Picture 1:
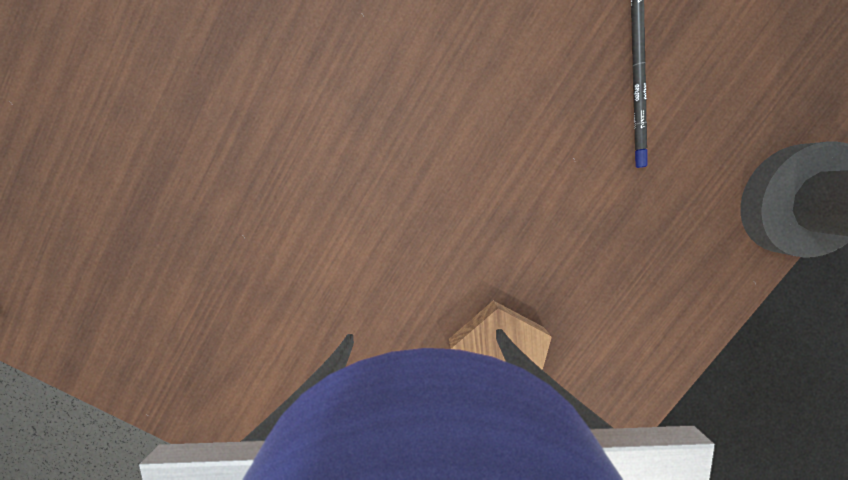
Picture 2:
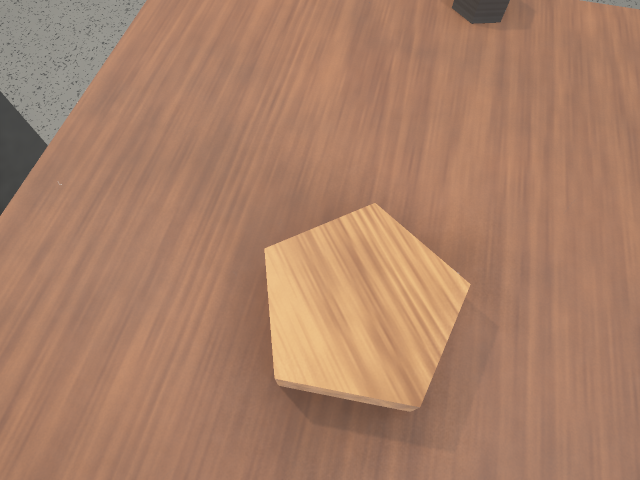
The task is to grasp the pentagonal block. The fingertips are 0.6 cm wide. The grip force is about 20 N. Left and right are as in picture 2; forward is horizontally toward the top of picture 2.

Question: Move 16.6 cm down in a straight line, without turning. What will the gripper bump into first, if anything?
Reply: The table
